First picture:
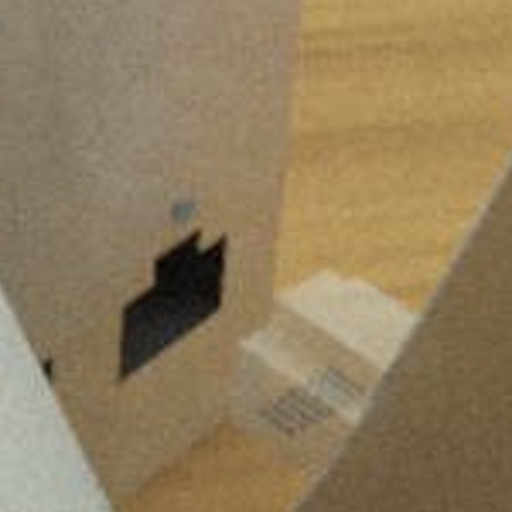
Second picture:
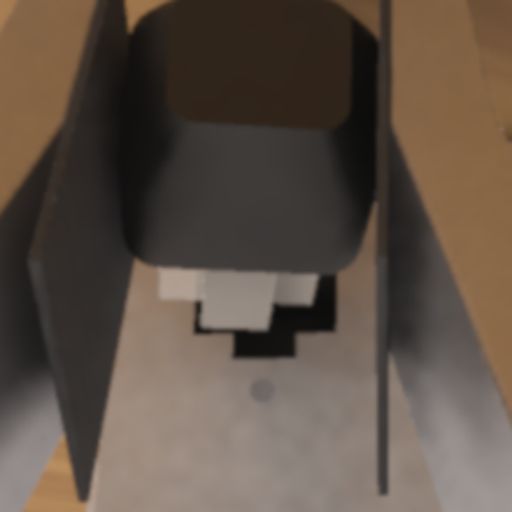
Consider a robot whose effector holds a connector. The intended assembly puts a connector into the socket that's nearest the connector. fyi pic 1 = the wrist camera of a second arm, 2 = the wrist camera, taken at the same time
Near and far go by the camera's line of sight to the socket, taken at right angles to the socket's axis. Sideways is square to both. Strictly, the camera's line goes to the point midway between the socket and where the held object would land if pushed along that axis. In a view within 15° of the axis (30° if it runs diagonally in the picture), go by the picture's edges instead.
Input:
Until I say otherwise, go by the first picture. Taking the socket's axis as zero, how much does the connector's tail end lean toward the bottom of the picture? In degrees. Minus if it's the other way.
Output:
5.4
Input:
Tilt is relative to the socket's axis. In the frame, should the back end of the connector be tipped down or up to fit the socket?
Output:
up
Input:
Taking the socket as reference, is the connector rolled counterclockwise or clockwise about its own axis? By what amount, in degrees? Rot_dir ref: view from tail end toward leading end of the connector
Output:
0.0°
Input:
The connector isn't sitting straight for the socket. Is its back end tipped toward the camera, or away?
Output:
Toward
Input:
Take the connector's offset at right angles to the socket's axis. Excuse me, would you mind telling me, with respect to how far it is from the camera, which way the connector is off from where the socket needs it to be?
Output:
Too far from the camera
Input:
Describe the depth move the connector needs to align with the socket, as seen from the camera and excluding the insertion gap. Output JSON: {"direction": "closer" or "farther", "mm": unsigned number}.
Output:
{"direction": "closer", "mm": 0.6}
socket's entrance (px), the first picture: (173, 307)
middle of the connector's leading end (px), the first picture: (292, 346)
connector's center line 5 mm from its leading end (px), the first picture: (346, 383)
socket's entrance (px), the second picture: (266, 295)
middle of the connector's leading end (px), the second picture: (237, 263)
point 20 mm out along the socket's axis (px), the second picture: (246, 197)
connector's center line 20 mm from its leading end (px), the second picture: (250, 151)
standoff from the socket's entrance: 9.1 mm
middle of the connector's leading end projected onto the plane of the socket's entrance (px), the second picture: (247, 304)
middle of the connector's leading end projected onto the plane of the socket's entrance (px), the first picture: (187, 289)
